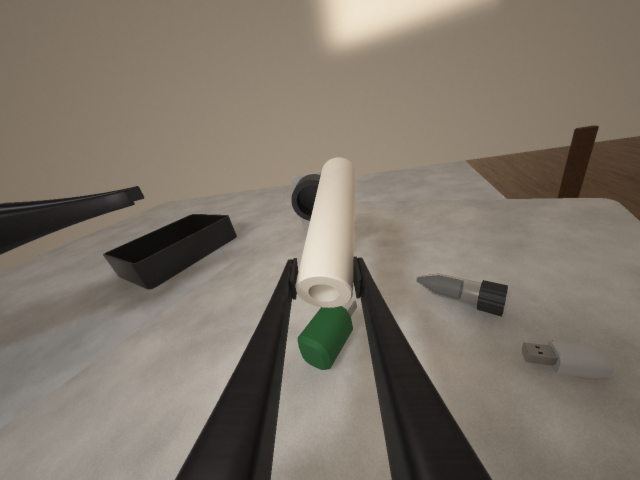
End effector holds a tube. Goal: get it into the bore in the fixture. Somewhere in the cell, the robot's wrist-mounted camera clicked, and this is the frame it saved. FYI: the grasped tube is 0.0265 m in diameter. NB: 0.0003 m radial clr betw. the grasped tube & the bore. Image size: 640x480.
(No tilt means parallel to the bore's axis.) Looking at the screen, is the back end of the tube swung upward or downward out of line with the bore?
downward

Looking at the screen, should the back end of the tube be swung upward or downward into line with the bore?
upward

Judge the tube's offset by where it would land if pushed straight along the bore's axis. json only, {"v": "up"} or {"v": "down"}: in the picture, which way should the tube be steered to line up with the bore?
{"v": "down"}

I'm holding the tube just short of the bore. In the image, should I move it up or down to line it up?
down

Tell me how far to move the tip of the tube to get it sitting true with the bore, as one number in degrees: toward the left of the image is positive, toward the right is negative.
4.6°

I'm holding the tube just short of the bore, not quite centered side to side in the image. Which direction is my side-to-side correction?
Leftward.

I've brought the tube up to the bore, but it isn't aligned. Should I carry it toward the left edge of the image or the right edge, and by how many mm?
The left edge, 21.1 mm

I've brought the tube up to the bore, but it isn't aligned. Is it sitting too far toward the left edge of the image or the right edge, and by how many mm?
The right edge, 21.1 mm
